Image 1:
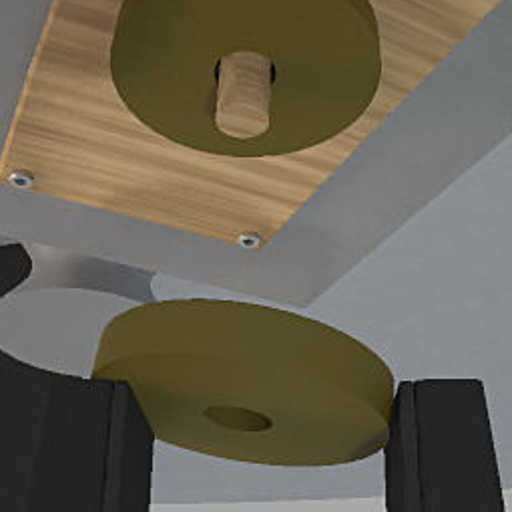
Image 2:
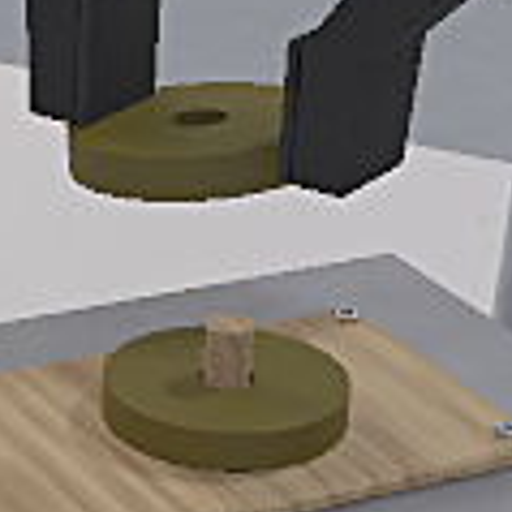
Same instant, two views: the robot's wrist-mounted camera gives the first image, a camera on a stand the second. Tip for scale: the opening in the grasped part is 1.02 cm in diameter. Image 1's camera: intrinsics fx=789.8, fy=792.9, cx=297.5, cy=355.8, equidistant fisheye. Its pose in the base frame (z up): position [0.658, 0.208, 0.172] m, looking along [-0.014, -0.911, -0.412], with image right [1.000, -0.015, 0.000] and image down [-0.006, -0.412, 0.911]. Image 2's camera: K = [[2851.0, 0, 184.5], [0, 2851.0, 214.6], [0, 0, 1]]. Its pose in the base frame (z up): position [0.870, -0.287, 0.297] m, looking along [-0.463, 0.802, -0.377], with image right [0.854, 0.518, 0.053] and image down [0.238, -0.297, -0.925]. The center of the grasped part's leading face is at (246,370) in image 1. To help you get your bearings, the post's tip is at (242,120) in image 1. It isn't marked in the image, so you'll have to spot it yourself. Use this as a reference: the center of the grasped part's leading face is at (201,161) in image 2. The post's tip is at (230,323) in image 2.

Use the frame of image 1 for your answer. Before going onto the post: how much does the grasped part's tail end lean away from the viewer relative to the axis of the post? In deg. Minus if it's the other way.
1
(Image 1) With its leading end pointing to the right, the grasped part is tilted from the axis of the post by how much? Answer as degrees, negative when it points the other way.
8
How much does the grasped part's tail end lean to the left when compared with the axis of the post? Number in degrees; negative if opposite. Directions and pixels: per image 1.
8
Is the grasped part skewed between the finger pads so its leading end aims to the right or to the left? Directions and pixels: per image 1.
right
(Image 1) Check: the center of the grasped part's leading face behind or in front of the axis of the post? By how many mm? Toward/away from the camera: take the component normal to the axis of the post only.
behind, 14.9 mm
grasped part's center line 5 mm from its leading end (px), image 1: (241,402)
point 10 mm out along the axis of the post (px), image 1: (239,171)
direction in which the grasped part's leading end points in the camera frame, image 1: [0.14, -0.90, 0.41]
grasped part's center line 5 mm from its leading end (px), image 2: (199,133)
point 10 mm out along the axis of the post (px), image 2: (233,271)
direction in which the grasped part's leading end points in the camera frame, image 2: [0.07, 0.95, 0.31]
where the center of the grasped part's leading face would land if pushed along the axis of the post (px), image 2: (189,353)
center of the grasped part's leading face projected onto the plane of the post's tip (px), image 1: (253,179)
